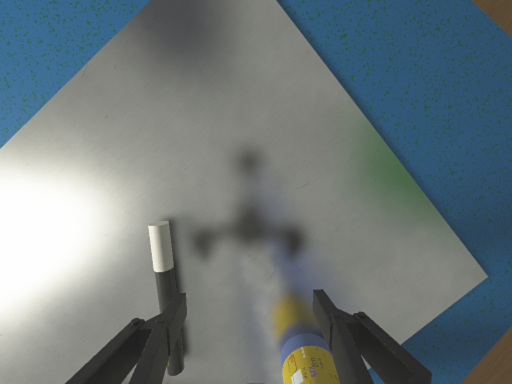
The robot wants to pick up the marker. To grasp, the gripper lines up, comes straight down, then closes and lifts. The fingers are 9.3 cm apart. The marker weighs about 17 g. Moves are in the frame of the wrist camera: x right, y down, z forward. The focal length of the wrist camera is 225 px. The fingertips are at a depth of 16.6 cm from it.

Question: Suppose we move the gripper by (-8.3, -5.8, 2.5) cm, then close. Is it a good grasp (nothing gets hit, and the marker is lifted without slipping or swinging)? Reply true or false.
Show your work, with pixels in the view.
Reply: Open fingertips: (97, 220) and (208, 218)
Their height above the table: 0.9 cm
Way in: clear.
The fingers overlap it by 0.7 cm from their tips.
Width at the pads: 1.5 cm
Once gripped, the pads press on it about 5° from head-on.
Weight: about 17 g
Center of mass: (167, 298), 6.8 cm horizontally from the middle of where it's gripped
The pads can hold that.
Answer: true

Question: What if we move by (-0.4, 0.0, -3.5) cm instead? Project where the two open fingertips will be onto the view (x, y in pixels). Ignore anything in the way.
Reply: (161, 334) and (321, 329)

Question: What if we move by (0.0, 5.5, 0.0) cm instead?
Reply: (186, 379) and (312, 374)
